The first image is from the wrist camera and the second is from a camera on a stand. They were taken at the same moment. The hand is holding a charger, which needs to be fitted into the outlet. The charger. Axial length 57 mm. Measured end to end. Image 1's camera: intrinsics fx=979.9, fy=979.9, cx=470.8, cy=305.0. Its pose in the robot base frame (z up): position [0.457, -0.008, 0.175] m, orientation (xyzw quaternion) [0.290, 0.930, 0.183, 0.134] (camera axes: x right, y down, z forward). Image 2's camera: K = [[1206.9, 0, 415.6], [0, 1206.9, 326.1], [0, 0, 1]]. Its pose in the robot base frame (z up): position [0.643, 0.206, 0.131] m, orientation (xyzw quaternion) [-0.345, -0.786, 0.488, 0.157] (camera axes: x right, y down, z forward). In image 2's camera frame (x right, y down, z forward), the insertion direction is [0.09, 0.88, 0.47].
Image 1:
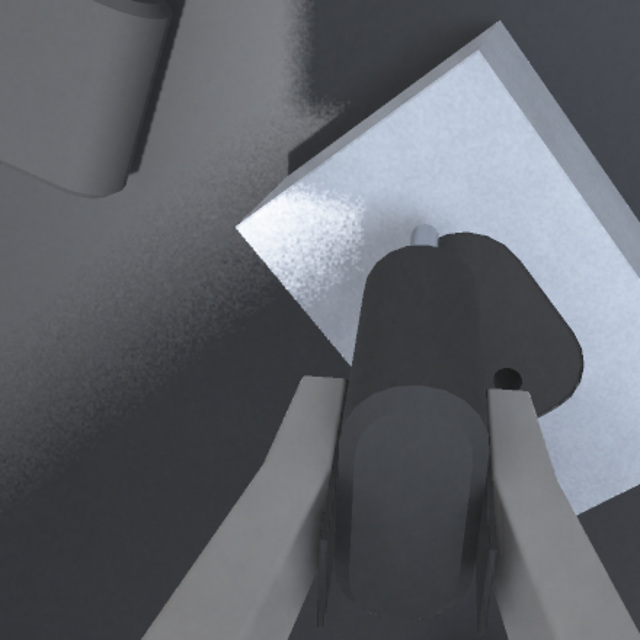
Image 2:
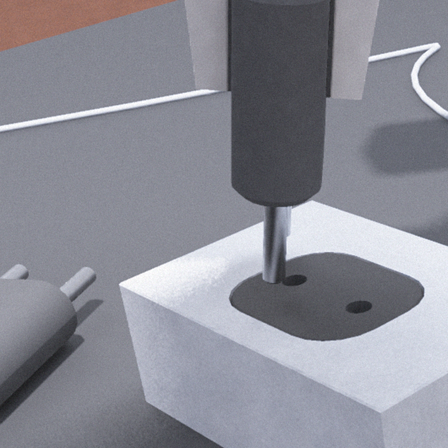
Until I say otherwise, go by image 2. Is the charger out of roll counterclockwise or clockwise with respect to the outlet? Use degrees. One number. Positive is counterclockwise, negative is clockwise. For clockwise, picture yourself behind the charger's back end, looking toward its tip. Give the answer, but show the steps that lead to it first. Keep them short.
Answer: Across its tip, its midline runs from (266, 256) to (287, 257)
Matched to the outlet, that would run from (268, 259) to (285, 253)
So it's rolled about 42° clockwise
Final answer: -42
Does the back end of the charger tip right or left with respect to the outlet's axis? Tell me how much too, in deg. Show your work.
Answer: Tip at (277, 256)
30 mm back along its center line: (280, 112)
If it were straight, that would be at (253, 110)
The difference has a component of 26.5 px right
At about 5.44 px/mm, that's 26.5 / 5.44 = 4.9 mm
Its back end leans asin(4.9 / 30) = 9° that way, so its tip points left
Final answer: right, 9°
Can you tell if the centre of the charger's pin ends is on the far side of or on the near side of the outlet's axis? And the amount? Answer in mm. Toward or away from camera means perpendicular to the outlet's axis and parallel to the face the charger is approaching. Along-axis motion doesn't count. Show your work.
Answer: Image 2: tip at (277, 256), outlet at (325, 293)
Image 1: tip at (420, 288), outlet at (475, 339)
Let g be the gap along the axis, d the offset away from image 2's camera, and s the offset to the right in image 2
s ≈ -8.3 mm
In image 2 it looks 8.4 mm out along the axis: 0.9 g + 0.44 d + 0.01 s = 8.4
In image 1 it looks -5.2 mm out along the axis: 0.47 g - 0.85 d - 0.24 s = -5.2
Solving: g = 4.2 mm, d = 10.8 mm
Final answer: far side, 10.8 mm
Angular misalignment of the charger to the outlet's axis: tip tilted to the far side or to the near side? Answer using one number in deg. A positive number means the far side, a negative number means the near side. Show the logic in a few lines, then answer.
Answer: If it were straight, the charger would be seen about 66° from end-on
It's seen about 62° from end-on
Its back end leans 66 - 62 = 4° to the near side, so its tip points to the far side
Final answer: 4
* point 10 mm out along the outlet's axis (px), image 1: (466, 367)
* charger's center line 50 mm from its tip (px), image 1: (410, 484)
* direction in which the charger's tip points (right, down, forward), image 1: [-0.02, -0.48, 0.88]
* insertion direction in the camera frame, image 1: [0.14, -0.42, 0.90]
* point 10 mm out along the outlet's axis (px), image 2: (319, 245)
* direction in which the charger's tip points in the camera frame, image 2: [-0.08, 0.86, 0.51]
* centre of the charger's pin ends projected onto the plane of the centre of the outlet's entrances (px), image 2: (280, 275)
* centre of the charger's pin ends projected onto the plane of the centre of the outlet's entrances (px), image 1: (425, 278)
